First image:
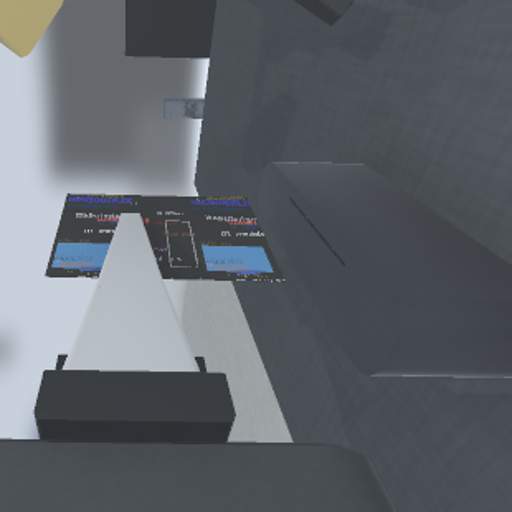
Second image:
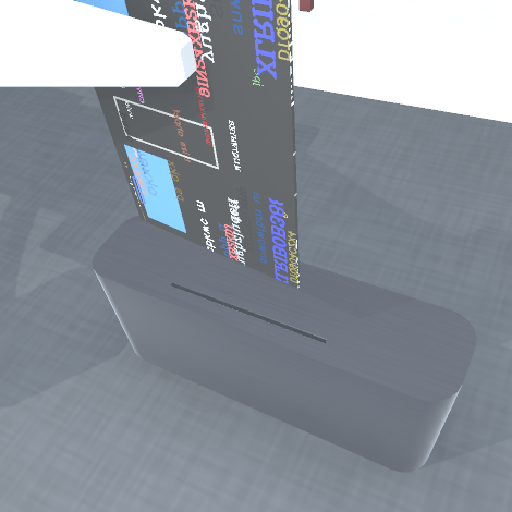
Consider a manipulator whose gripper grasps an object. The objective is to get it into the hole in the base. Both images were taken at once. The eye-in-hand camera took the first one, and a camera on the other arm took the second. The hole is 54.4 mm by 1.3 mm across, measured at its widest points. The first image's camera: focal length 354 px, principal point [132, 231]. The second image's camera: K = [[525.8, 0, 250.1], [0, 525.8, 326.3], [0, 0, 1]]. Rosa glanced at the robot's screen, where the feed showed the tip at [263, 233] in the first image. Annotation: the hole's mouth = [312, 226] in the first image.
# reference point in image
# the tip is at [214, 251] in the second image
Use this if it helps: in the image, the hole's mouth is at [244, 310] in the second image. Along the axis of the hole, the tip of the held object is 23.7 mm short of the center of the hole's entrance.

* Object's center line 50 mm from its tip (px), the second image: [177, 76]

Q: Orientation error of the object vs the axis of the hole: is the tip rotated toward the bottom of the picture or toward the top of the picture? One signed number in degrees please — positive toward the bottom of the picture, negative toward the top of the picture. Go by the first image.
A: 0.0

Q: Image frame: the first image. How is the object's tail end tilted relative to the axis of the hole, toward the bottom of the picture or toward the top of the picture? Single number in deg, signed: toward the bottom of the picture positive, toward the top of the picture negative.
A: 0.0

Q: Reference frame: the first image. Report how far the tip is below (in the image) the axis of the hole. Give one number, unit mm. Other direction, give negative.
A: +4

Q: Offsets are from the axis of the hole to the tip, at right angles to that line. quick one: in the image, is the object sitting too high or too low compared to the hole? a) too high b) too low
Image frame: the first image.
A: b
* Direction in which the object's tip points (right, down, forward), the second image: [0.10, 0.58, 0.81]
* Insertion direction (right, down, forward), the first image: [1.00, 0.02, 0.01]
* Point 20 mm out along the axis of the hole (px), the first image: [267, 225]
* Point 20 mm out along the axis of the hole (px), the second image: [236, 267]

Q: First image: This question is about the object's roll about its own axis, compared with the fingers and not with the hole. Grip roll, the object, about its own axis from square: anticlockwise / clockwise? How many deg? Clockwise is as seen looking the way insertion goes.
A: Clockwise, 5.6°

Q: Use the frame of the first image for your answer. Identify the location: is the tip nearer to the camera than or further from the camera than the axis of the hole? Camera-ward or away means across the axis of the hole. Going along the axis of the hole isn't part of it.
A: Nearer

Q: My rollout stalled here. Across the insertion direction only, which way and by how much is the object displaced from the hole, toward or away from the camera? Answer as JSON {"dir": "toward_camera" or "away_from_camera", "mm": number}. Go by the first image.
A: {"dir": "toward_camera", "mm": 5}
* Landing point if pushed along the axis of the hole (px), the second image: [226, 303]
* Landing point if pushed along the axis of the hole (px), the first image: [319, 235]

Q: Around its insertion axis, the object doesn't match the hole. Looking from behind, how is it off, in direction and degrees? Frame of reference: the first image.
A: Clockwise by 5.6°
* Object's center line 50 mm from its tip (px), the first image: [144, 231]
